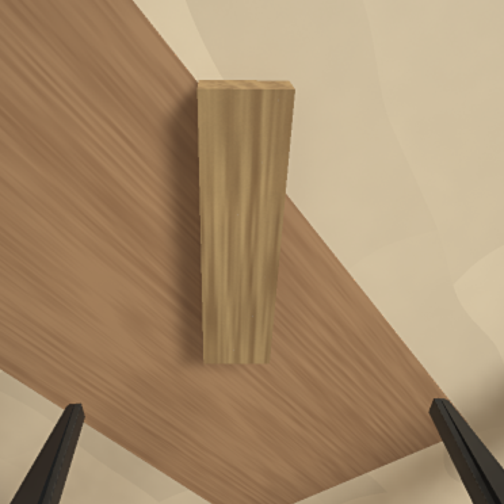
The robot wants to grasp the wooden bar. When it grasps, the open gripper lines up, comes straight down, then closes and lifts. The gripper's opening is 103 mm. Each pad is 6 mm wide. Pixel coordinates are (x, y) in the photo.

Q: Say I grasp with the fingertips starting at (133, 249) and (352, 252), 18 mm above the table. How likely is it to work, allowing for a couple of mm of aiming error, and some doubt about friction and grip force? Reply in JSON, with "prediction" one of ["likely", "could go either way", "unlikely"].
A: {"prediction": "could go either way"}
